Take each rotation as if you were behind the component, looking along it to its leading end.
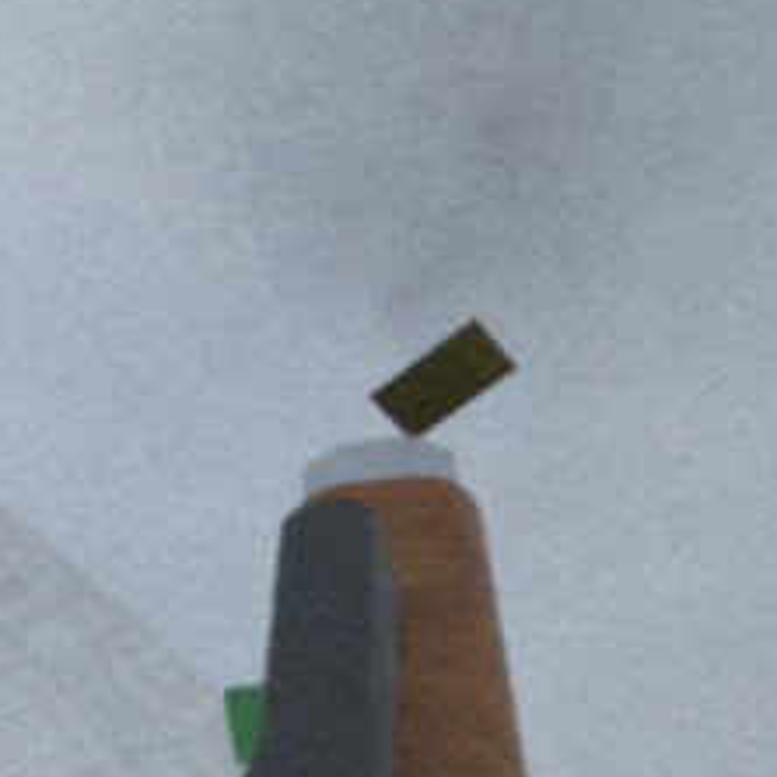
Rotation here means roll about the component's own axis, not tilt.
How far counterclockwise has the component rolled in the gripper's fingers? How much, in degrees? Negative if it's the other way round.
-10
